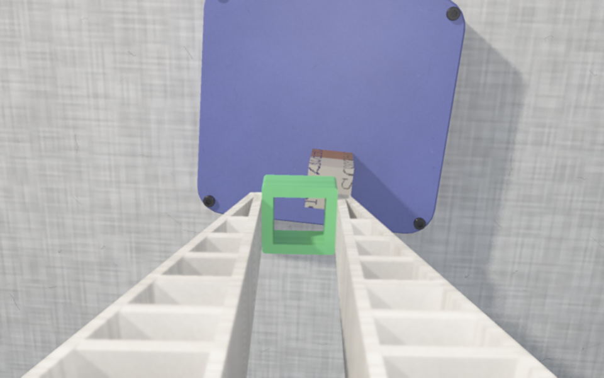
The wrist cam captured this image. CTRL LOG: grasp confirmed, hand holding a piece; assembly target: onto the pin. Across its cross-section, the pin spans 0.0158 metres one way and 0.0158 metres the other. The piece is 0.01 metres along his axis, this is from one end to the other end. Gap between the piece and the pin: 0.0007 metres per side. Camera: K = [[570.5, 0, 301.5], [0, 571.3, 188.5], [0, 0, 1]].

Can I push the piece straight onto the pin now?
Not yet. Swing the piece's tail end 4° left and 6° closer to the camera, pivoting on its leading end. Roll it 4° clockwise, as seen from its tail end. Shift the piece 9.2 mm right and 6.1 mm closer to the camera. Then guide it straight on.
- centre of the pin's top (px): (329, 188)
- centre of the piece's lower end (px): (299, 208)
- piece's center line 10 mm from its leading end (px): (299, 221)
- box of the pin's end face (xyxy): [304, 164, 353, 211]
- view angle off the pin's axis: 17°
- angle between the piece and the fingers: 0°
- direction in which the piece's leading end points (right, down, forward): [0.00, -0.39, 0.92]
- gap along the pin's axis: 8.1 mm
